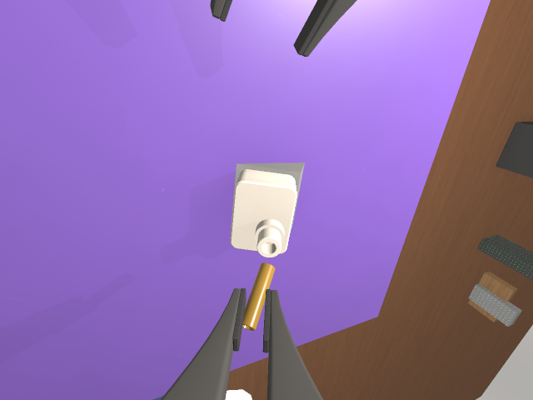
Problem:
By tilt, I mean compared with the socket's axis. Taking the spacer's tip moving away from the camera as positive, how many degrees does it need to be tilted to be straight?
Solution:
28°
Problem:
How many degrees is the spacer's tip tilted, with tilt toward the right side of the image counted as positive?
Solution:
15°
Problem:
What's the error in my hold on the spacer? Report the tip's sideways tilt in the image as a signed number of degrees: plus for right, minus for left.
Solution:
15°
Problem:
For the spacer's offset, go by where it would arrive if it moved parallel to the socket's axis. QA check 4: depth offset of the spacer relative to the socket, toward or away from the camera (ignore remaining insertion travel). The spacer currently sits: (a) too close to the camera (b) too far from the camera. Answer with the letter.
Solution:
b
